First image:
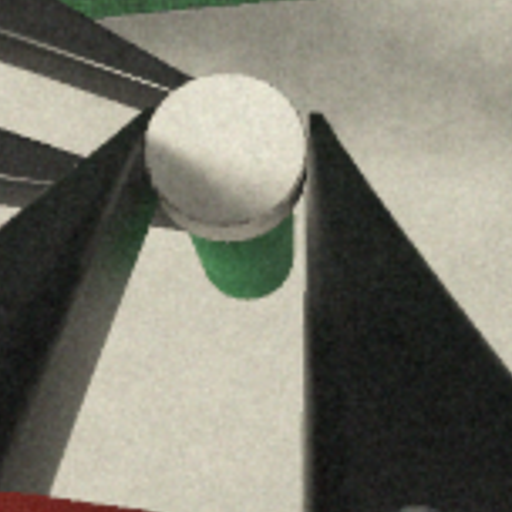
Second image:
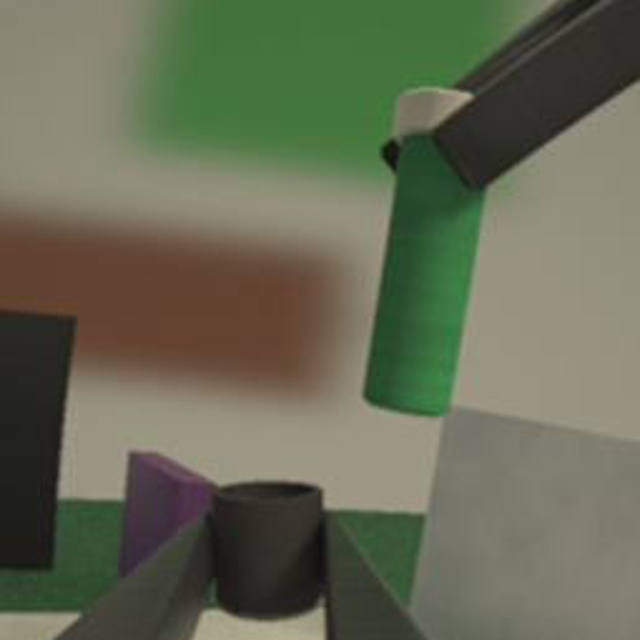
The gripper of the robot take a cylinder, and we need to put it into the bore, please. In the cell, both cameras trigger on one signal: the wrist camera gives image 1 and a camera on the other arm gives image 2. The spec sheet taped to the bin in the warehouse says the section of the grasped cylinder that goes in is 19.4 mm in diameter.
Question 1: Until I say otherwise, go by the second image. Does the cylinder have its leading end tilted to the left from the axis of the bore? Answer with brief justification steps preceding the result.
Leading end at [404, 408]
50 mm back along its center line: [441, 184]
If it were straight, that would be at [404, 184]
The difference has a component of 33.8 px to the right
At about 4.62 px/mm, that's 33.8 / 4.62 = 7.3 mm
Its rear end leans asin(7.3 / 50) = 8° that way, so its leading end points to the left
Final answer: Yes
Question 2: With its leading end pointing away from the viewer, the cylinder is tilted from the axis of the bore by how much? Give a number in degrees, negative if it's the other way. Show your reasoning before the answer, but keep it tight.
If it were straight, the cylinder would be seen about 86° from end-on
It's seen about 82° from end-on
Its rear end leans 86 - 82 = 4° toward the viewer, so its leading end points away from the viewer
Final answer: 4
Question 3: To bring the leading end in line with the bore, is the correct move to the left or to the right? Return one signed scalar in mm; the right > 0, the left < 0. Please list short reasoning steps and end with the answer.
Leading end at [404, 408], bore at [267, 490]
Gap along the axis ≈ 16.7 mm
Pushed straight in, it lands at [402, 484]
Its miss has a component of 136.1 px to the right
Scale that way ≈ 4.63 px/mm
Offset = 136.1 / 4.63 = 29.4 mm
Final answer: -29.4
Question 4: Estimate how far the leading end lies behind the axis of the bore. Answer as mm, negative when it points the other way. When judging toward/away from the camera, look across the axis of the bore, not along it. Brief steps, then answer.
The second image: leading end at [404, 408], bore at [267, 490]
The first image: leading end at [248, 256], bore at [257, 161]
Let g be the gap along the axis, d the offset away from the second image's camera, and s the offset to the right in the second image
s ≈ 29.4 mm
In the second image it looks 17.4 mm out along the axis: 0.98 g + 0.18 d - 0.02 s = 17.4
In the first image it looks 2.5 mm across the axis (right is positive): 0.98 d - 0.19 s = 2.5
Solving: g = 16.8 mm, d = 8.3 mm
Final answer: 8.3
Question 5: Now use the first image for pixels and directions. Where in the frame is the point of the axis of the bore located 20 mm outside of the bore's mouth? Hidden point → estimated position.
[266, 123]
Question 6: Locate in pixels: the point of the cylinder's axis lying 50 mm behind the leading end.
[233, 185]
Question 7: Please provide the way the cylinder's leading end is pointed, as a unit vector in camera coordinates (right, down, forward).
[-0.03, 0.34, 0.94]
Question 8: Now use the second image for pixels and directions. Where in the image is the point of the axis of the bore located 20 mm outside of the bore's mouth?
[266, 395]
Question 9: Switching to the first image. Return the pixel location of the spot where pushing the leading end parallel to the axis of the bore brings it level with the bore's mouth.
[241, 280]
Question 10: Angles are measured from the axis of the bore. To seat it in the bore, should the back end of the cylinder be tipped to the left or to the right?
right
